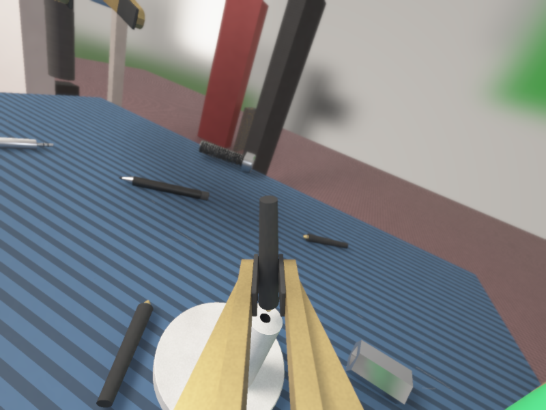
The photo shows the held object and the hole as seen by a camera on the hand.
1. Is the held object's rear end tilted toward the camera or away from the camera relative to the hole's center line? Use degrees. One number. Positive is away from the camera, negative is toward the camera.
-7

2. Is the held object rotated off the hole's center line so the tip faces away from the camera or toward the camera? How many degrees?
away, 7 deg

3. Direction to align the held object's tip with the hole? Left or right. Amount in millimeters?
right, 0.2 mm

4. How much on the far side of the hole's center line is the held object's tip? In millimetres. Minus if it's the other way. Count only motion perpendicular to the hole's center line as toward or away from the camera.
0.0

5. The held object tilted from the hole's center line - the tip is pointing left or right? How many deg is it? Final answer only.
right, 17 deg

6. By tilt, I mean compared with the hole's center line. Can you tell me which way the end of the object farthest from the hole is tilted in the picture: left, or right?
Left

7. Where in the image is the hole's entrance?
[265, 318]

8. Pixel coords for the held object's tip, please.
[268, 310]

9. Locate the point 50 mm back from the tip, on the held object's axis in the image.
[268, 211]

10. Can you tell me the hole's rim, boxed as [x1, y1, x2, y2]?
[259, 313, 270, 323]

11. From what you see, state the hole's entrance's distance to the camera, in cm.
13.0 cm

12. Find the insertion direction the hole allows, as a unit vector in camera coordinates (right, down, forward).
[-0.32, 0.84, 0.43]

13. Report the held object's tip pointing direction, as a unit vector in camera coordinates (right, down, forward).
[0.00, 0.89, 0.46]

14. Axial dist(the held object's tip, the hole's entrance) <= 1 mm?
no

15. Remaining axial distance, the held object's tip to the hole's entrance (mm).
5.2 mm

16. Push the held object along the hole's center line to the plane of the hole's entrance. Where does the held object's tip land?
[264, 317]
